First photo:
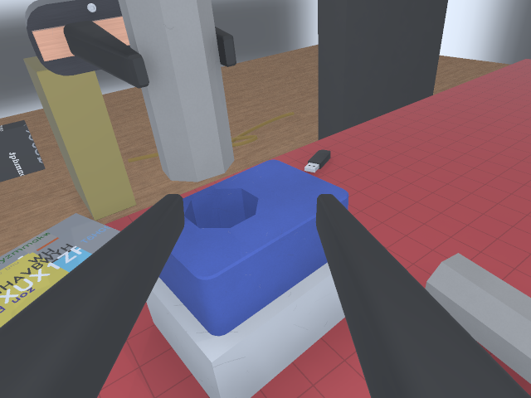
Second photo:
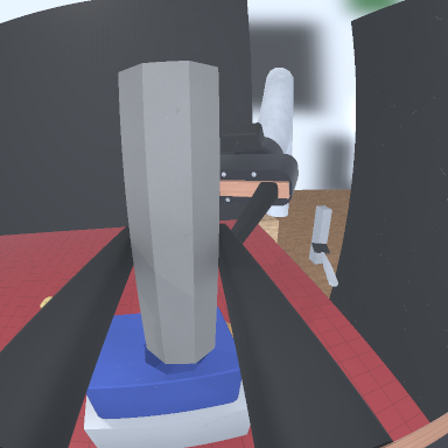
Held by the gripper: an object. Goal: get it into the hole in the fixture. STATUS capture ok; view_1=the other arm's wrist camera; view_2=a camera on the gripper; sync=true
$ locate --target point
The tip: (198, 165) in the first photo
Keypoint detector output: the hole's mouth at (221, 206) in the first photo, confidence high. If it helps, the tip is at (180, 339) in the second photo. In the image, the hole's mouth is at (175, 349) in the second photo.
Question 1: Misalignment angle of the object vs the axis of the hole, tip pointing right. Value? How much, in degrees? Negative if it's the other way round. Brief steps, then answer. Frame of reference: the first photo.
Tip at (198, 165)
50 mm back along its center line: (178, 67)
If it were straight, that would be at (179, 67)
The difference has a component of 0.9 px left
At about 2.21 px/mm, that's 0.9 / 2.21 = 0.4 mm
Its top leans asin(0.4 / 50) = 0° that way
Answer: 0
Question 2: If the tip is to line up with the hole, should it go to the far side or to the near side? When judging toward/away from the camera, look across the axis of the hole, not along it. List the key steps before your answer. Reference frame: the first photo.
The first photo: tip at (198, 165), hole at (221, 206)
The second photo: tip at (180, 339), hole at (175, 349)
Let g be the gap along the axis, d the offset away from the first photo's camera, and s the offset to the right in the first photo
s ≈ -8.2 mm
In the first photo it looks 23.8 mm out along the axis: 0.85 g + 0.53 d + 0.01 s = 23.8
In the second photo it looks 5.5 mm out along the axis: 0.68 g - 0.67 d + 0.29 s = 5.5
Solving: g = 21.7 mm, d = 10.3 mm
Answer: Near side
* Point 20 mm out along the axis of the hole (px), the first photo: (216, 174)
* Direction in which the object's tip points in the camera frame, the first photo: [0.09, 0.85, 0.52]
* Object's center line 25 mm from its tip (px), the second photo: (178, 303)
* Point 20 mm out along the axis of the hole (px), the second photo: (173, 326)
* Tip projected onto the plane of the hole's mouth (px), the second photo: (182, 364)
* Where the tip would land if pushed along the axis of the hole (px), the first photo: (205, 199)
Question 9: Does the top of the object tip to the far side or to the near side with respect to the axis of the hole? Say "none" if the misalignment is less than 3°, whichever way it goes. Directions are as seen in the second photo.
none
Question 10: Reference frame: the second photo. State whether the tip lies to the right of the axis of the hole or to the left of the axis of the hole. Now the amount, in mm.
3.6 mm right
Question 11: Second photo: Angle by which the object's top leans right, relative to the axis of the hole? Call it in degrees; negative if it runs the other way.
0
